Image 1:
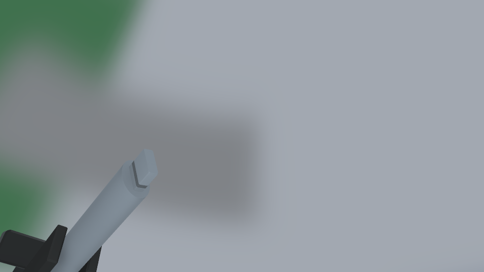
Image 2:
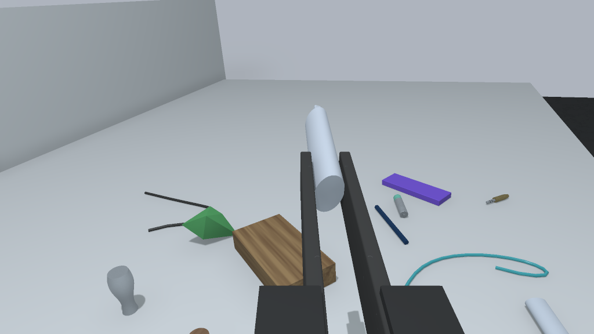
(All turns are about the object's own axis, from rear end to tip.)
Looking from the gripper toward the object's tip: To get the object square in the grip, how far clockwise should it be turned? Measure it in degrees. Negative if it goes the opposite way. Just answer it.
-18
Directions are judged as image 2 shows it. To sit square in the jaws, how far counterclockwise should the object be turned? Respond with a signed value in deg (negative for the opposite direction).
18
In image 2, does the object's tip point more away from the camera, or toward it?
Away
